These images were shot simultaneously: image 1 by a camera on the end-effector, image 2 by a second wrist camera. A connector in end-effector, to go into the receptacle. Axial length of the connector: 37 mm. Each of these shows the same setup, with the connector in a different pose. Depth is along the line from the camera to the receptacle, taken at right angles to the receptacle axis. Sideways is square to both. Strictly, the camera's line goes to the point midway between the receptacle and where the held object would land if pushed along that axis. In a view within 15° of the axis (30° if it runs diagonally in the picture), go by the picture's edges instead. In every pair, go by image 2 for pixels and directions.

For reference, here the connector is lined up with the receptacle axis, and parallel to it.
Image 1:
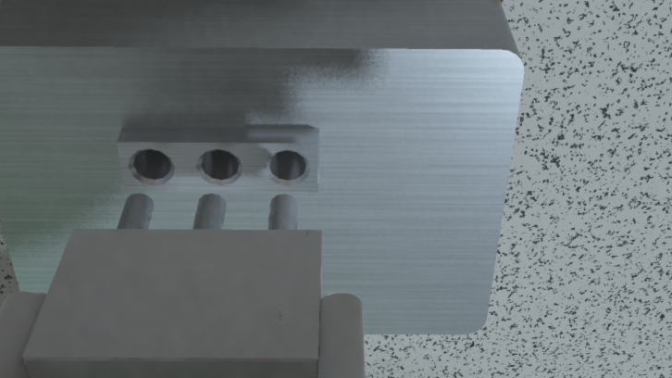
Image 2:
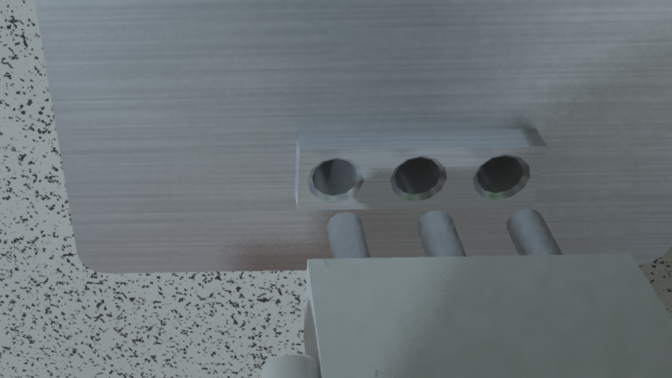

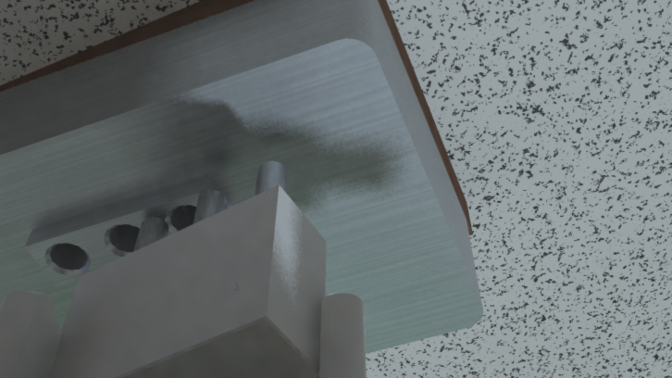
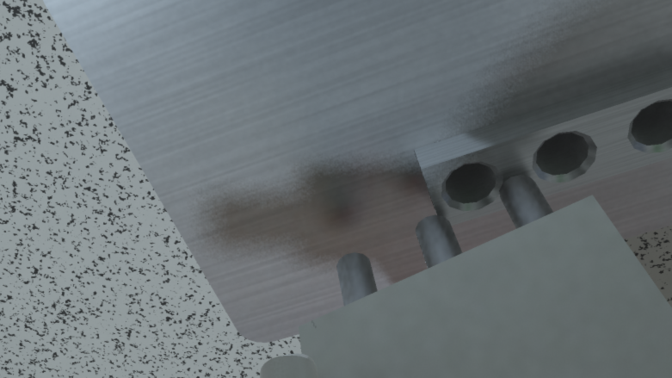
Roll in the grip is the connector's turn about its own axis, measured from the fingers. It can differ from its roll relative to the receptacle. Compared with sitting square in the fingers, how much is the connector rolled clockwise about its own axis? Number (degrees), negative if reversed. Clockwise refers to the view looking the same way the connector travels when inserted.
-31
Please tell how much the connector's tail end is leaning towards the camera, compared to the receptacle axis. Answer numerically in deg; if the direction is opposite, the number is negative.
1
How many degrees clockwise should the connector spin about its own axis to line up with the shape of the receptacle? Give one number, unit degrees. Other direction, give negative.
9
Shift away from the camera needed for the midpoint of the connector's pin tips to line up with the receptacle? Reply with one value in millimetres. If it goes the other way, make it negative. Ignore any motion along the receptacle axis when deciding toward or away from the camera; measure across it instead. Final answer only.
-1
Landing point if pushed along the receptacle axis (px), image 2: (431, 223)

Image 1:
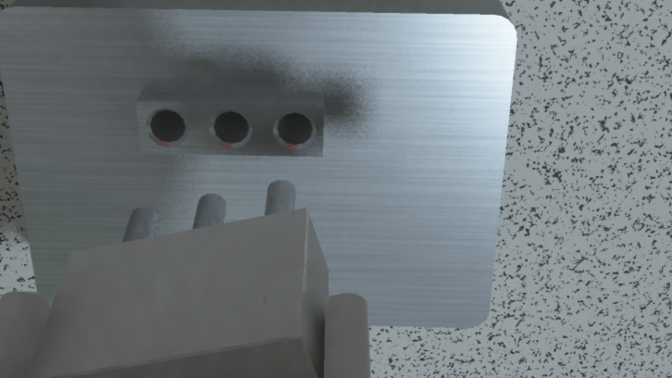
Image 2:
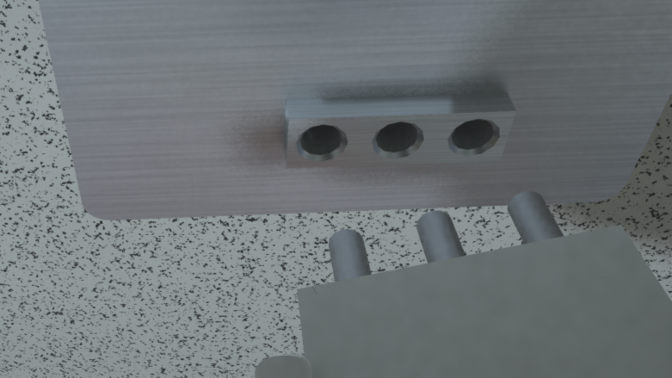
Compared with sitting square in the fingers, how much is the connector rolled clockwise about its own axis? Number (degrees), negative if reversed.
-14
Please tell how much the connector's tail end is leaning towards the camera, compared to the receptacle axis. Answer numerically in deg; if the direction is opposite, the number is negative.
10
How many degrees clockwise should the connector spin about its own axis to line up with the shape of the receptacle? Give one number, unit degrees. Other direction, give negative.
14
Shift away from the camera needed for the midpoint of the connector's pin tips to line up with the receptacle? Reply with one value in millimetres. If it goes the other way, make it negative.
4
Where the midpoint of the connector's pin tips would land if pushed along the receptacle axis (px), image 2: (403, 120)

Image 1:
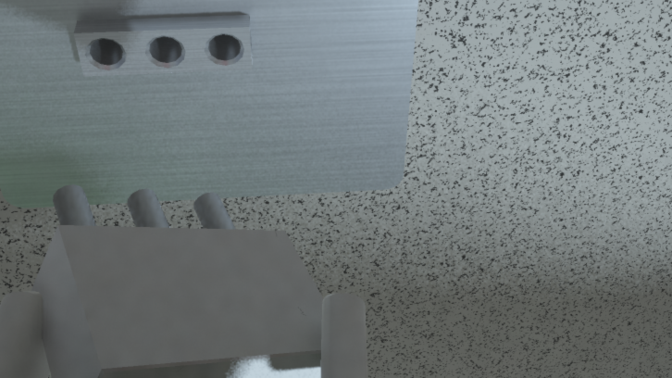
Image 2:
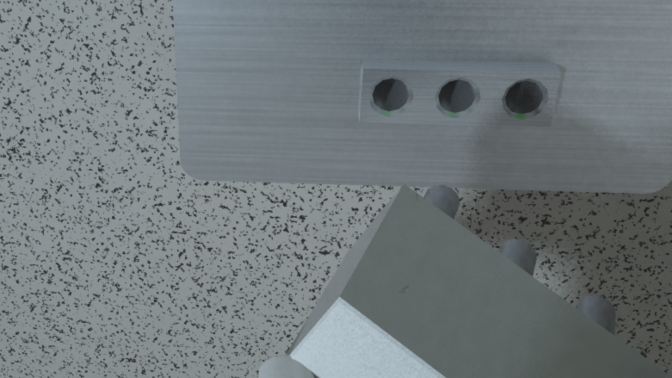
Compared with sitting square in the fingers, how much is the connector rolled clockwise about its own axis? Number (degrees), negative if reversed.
29
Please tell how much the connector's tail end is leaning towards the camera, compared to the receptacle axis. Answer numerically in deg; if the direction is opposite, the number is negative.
11
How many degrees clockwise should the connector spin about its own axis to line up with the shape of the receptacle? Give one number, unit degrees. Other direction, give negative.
-28
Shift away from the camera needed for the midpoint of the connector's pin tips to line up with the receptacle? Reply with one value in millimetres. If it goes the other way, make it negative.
-2
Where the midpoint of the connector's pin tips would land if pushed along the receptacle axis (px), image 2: (456, 111)

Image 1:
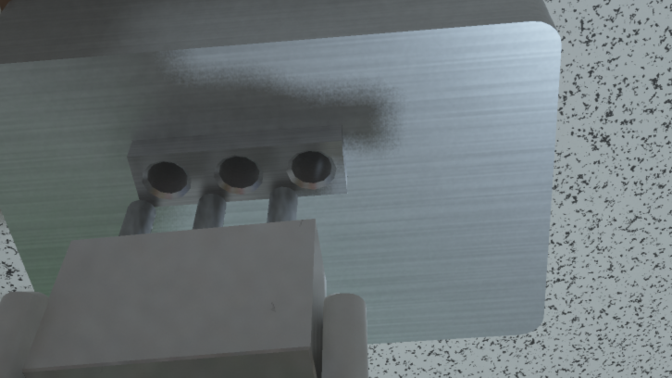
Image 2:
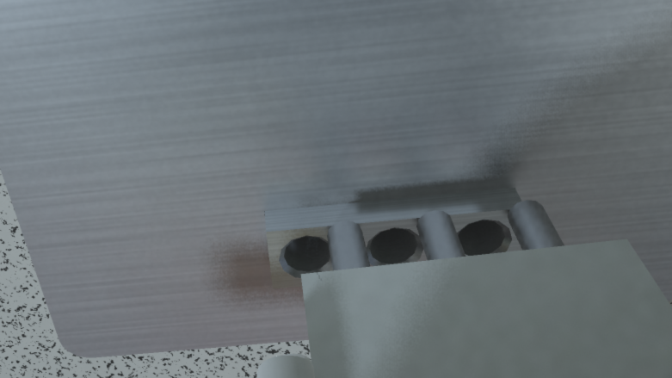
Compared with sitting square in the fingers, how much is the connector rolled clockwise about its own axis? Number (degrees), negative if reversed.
-7
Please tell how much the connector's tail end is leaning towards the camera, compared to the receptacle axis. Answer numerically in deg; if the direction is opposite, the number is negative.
0
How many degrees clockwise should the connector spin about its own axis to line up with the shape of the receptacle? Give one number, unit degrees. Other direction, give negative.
2
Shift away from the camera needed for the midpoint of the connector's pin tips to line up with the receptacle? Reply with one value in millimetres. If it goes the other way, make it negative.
4
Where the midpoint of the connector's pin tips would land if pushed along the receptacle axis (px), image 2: (432, 219)
